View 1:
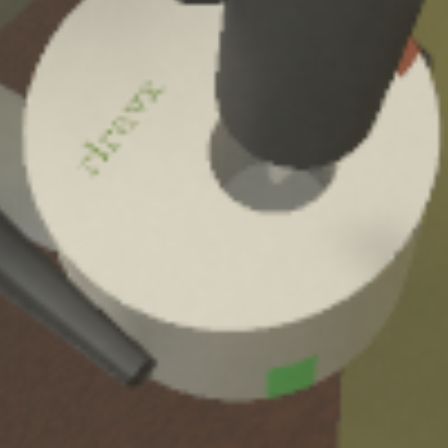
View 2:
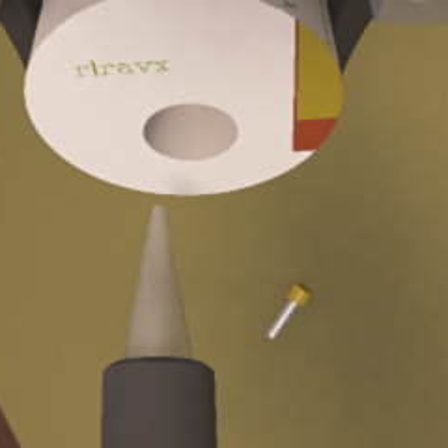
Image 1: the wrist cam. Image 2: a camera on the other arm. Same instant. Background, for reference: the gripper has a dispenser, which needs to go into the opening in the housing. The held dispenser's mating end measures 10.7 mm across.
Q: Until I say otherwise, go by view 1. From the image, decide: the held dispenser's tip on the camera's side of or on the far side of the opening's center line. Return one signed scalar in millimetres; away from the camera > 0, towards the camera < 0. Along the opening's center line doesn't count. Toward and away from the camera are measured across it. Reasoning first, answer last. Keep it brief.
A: View 1: tip at [276, 174], opening at [274, 150]
View 2: tip at [158, 208], opening at [190, 133]
Let g be the gap along the axis, d the offset away from view 1's camera, and s the offset to the right in view 1
s ≈ 0.3 mm
In view 1 it looks -2.7 mm out along the axis: 0.34 g + 0.94 d = -2.7
In view 2 it looks 12.5 mm out along the axis: 0.8 g - 0.4 d + 0.45 s = 12.5
Solving: g = 11.9 mm, d = -7.2 mm
Answer: -7.2

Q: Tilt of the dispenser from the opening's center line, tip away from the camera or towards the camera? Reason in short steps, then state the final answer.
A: Tip at [276, 174]
30 mm back along its center line: [300, 83]
If it were straight, that would be at [278, 74]
The difference has a component of 7.8 px towards the camera
At about 9.42 px/mm, that's 7.8 / 9.42 = 0.8 mm
Its back end leans asin(0.8 / 30) = 2° that way, so its tip points away from the camera
Answer: away

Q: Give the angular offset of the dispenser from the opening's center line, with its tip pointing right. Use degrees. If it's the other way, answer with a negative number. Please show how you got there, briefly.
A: Tip at [276, 174]
30 mm back along its center line: [300, 83]
If it were straight, that would be at [278, 74]
The difference has a component of 22.0 px right
At about 10.2 px/mm, that's 22.0 / 10.2 = 2.2 mm
Its back end leans asin(2.2 / 30) = 4° that way, so its tip points left
Answer: -4

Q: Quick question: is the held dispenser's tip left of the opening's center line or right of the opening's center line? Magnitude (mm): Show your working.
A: Tip at [276, 174], opening at [274, 150]
Gap along the axis ≈ 11.9 mm
Pushed straight in, it lands at [276, 206]
Its miss has a component of 2.7 px right
Scale that way ≈ 8.11 px/mm
Offset = 2.7 / 8.11 = 0.3 mm
Answer: right, 0.3 mm
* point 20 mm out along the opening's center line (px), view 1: [274, 90]
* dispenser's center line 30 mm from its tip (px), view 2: [158, 385]
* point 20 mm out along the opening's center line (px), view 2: [189, 237]
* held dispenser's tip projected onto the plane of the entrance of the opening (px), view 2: [160, 150]

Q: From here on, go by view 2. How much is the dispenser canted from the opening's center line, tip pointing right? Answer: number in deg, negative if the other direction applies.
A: -2

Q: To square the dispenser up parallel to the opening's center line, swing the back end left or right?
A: left

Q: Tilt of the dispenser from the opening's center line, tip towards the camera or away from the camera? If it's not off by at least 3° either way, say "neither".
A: towards
